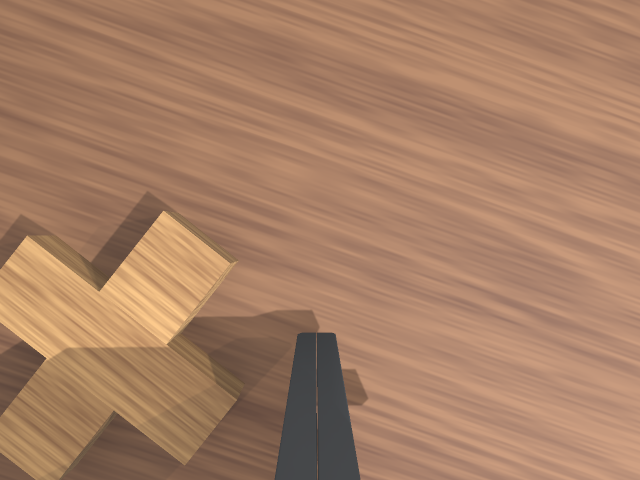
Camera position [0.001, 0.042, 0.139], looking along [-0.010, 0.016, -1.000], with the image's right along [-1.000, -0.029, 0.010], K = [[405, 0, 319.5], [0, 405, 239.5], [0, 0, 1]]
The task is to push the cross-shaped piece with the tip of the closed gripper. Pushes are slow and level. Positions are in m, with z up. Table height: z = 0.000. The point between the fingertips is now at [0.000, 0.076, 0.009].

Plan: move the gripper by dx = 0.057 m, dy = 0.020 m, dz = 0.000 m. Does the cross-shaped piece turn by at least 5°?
Yes
